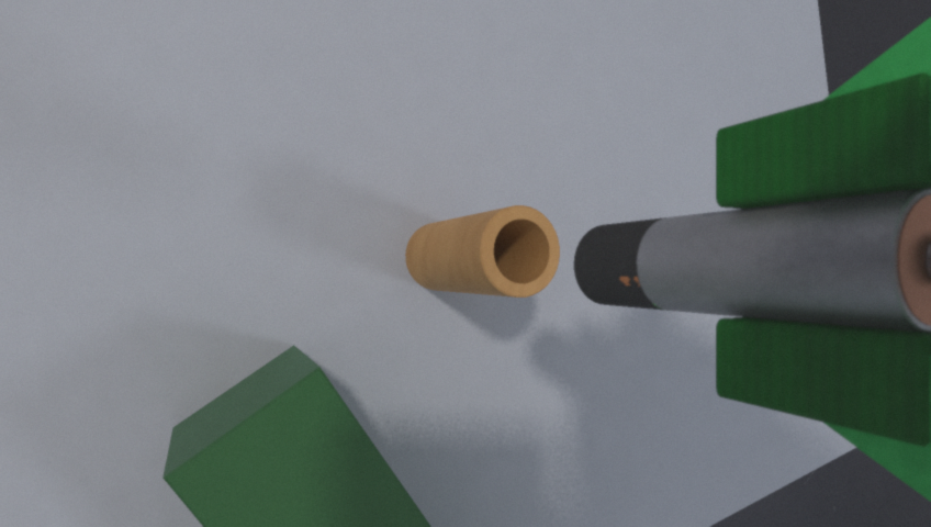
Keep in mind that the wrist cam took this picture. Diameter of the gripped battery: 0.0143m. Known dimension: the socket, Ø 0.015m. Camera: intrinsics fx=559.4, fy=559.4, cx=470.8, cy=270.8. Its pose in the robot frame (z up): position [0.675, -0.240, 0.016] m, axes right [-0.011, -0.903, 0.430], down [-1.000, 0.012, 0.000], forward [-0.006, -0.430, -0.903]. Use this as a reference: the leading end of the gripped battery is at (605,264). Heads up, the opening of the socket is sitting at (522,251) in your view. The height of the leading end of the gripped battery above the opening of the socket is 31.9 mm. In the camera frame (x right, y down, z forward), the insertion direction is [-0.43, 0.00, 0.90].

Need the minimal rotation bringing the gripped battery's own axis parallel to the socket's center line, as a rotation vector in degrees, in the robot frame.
[0, 0, 0]

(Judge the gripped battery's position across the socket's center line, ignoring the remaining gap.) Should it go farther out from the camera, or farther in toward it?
Farther out from the camera, 2 mm.

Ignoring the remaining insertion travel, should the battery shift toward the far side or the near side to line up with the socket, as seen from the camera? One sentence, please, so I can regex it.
It should shift toward the far side.

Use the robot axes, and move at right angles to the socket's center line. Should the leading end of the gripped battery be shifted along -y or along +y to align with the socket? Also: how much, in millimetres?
-y, 2 mm

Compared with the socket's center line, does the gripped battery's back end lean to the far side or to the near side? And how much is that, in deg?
0 deg

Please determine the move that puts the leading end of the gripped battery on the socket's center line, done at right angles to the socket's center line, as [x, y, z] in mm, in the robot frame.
[3.4, -1.9, 0.0]

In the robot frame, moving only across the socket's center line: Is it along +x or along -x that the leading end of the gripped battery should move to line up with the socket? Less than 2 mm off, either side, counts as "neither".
+x

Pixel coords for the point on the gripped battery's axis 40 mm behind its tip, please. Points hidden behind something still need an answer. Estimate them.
(833,261)

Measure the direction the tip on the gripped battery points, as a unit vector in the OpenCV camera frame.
[-0.43, 0.00, 0.90]

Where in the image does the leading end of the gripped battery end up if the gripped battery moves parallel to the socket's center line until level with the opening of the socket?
(515,266)
